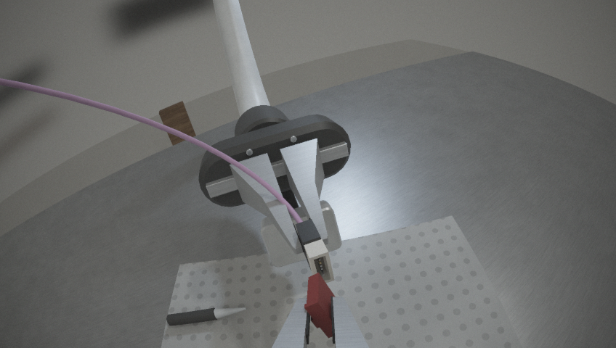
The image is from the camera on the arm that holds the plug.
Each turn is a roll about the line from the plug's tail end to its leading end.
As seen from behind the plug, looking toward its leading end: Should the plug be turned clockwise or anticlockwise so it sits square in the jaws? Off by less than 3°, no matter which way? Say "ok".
Clockwise
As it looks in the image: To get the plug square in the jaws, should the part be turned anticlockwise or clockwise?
Clockwise
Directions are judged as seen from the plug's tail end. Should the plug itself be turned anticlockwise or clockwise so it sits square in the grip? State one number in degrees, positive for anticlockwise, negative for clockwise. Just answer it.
-27
